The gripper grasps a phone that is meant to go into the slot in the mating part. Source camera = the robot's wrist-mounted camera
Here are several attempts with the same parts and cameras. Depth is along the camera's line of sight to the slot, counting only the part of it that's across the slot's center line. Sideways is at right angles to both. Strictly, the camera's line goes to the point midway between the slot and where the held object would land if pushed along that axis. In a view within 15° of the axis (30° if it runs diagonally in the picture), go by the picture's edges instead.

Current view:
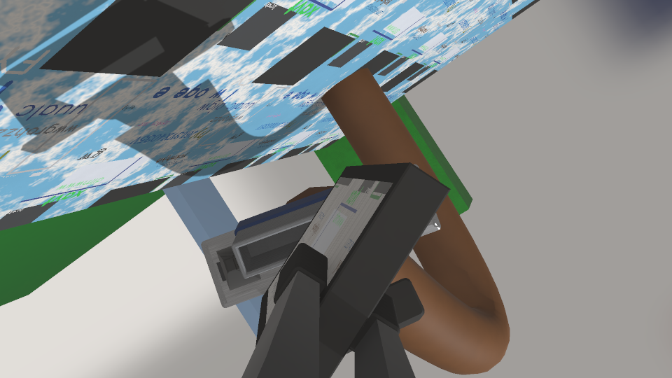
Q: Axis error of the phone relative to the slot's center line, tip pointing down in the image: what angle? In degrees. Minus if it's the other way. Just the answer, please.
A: 6
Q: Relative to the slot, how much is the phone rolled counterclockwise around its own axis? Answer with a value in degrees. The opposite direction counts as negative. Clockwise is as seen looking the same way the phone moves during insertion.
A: 37

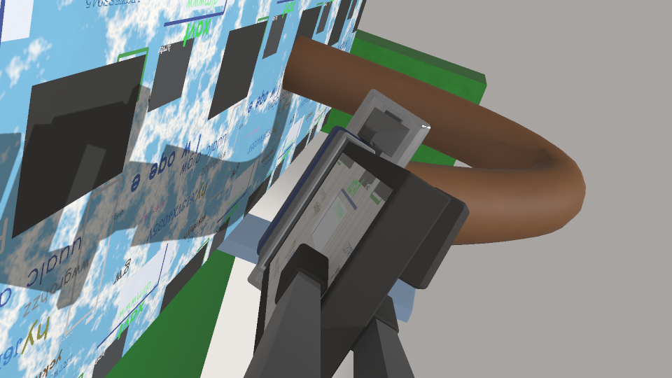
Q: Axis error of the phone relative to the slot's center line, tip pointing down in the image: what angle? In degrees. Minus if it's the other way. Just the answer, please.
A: 0
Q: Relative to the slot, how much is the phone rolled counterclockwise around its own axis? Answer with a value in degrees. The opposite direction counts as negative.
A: 0

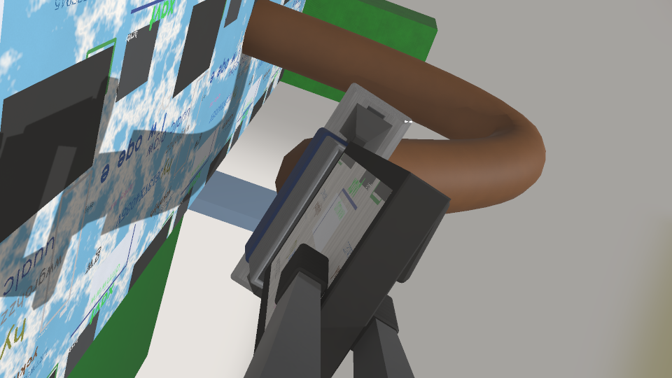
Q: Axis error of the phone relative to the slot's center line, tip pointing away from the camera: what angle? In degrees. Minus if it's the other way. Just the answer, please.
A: 7
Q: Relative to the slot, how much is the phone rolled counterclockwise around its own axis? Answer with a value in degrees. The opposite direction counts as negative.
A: -1

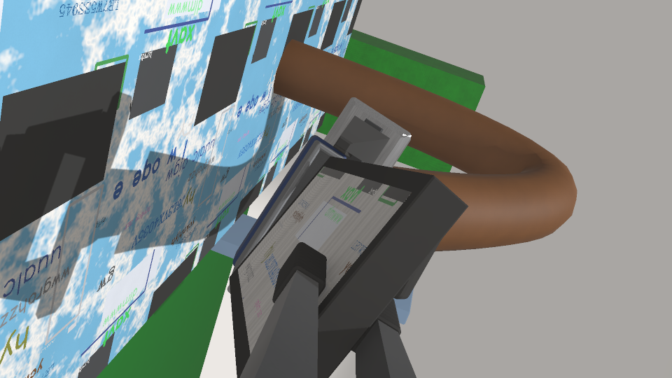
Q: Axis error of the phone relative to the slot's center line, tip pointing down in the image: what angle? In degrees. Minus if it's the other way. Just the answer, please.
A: 2
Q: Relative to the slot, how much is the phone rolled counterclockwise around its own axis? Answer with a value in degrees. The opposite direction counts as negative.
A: -8

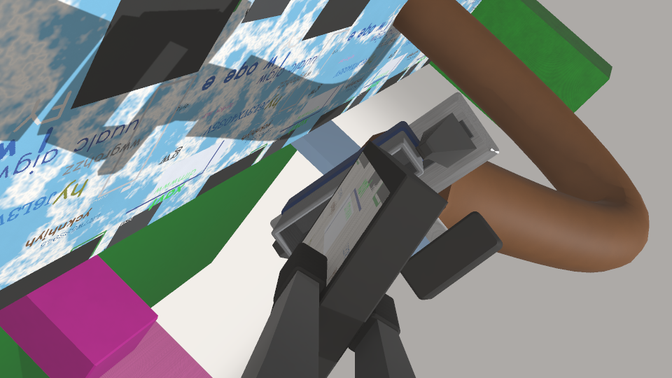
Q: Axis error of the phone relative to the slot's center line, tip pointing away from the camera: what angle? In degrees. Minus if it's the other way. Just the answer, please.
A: 9
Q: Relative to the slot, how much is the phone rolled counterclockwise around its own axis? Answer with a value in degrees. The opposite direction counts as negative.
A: 20

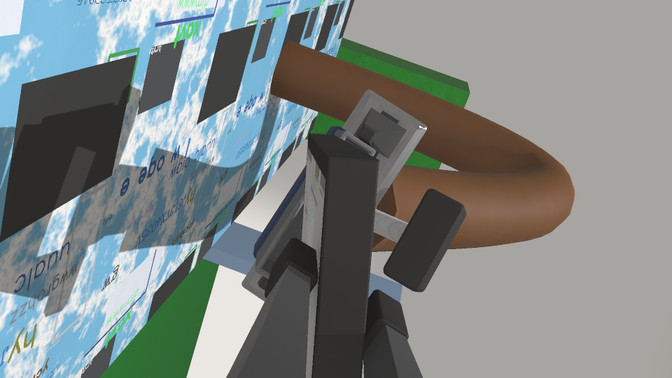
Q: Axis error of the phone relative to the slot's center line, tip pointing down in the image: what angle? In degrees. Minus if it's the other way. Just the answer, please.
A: -1
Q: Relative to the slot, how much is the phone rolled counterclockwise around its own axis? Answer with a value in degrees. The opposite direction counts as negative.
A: 29

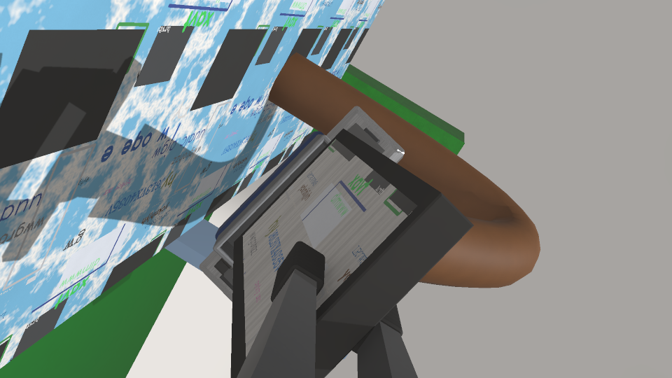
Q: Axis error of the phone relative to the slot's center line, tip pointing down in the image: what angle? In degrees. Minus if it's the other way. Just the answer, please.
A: -6
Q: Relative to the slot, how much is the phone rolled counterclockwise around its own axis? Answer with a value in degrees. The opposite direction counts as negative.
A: 1
